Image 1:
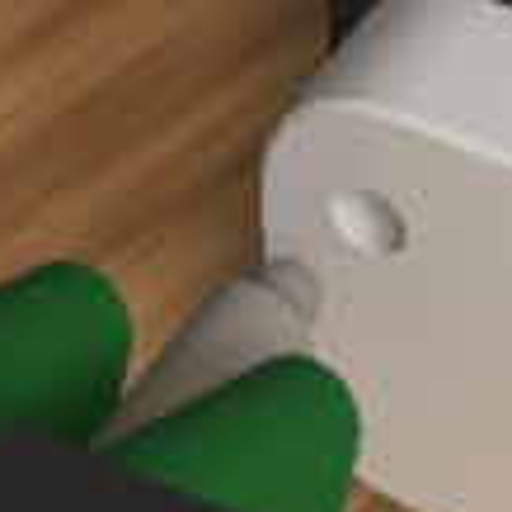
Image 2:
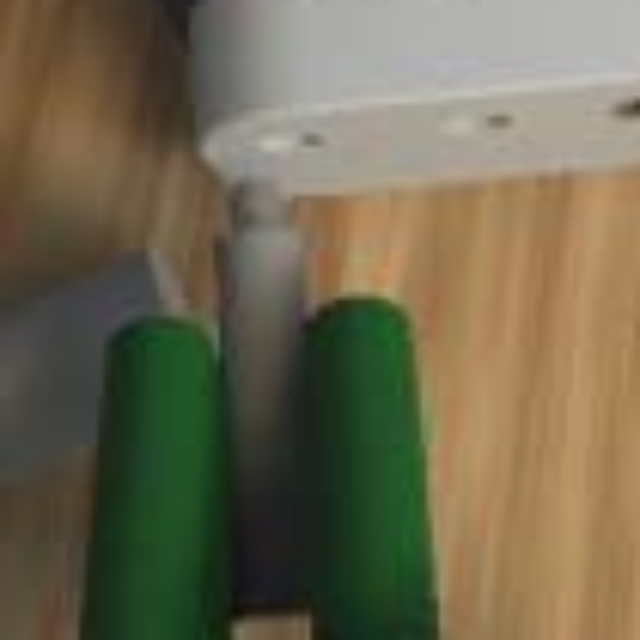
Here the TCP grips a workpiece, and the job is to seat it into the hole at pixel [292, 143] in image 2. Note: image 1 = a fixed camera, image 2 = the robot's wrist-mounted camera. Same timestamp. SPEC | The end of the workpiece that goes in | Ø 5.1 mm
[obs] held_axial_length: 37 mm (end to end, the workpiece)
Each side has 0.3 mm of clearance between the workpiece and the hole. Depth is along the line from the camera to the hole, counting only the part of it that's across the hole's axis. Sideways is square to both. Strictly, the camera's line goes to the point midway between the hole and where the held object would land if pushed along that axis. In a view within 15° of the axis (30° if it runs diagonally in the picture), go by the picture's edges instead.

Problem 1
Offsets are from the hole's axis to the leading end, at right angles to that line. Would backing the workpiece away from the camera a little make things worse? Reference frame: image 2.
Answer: Yes
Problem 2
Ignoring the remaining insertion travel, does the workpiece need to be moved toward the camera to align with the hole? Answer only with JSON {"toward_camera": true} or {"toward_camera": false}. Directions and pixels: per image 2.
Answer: {"toward_camera": true}
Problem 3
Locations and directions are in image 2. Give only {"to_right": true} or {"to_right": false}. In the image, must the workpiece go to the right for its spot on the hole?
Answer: {"to_right": true}
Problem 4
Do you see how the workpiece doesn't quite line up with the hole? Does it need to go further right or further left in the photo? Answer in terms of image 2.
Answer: It needs to go further right.
